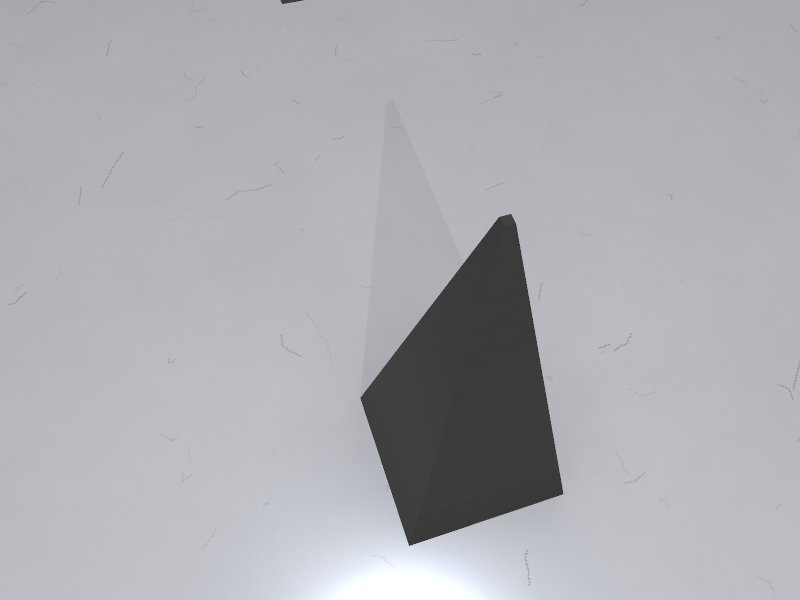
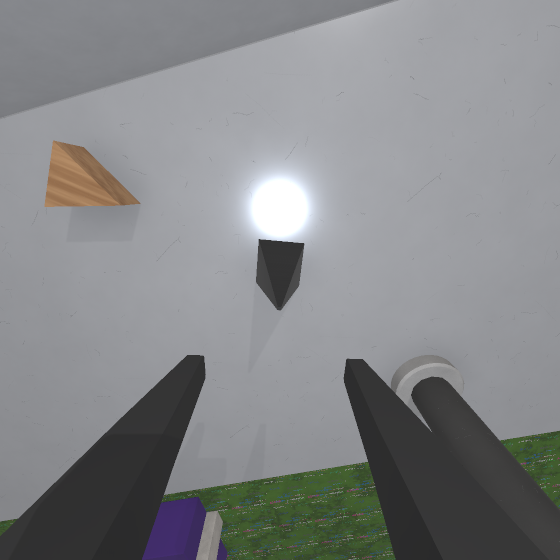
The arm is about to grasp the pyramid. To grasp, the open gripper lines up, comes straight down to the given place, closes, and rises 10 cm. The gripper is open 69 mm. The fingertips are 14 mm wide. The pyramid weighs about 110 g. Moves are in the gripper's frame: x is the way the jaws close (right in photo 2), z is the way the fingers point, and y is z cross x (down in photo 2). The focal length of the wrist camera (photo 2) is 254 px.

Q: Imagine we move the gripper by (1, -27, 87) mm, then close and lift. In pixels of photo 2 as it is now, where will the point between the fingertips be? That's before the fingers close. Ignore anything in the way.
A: (279, 265)

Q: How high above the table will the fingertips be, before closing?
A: 98 mm

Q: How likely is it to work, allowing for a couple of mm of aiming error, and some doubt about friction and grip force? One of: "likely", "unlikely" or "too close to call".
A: unlikely

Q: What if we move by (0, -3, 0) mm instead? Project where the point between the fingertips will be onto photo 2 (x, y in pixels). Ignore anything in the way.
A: (275, 361)

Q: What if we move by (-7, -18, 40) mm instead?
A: (265, 300)
